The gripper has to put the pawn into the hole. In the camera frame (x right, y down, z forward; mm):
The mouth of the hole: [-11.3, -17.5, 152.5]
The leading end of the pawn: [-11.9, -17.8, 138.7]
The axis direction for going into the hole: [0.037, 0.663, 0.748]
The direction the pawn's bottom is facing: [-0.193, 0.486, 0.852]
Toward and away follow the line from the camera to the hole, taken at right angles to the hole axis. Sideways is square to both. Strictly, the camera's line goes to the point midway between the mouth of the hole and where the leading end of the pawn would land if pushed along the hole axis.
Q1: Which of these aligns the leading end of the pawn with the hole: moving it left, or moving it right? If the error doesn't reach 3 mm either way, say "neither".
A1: neither
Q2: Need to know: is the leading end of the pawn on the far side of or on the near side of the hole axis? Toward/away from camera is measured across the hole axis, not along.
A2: near side
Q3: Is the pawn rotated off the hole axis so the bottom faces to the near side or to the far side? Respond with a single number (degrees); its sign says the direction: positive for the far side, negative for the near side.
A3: 14
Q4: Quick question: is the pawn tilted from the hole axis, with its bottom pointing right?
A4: no
